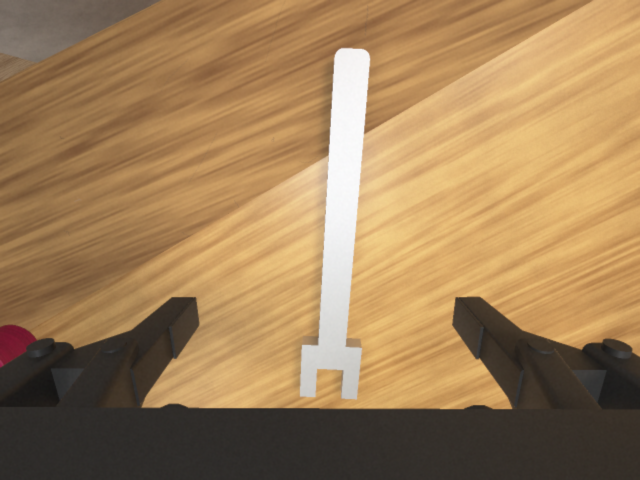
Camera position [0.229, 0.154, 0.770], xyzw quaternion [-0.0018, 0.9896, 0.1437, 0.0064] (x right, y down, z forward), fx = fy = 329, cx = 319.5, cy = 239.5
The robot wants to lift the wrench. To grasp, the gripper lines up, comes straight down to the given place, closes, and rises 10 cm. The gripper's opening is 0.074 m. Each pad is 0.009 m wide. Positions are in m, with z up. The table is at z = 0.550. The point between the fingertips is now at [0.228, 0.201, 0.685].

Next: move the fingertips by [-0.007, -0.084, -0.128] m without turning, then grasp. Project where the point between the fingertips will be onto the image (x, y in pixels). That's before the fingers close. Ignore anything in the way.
[337, 77]

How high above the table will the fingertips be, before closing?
0.007 m

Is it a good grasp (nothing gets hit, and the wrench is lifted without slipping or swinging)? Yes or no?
No
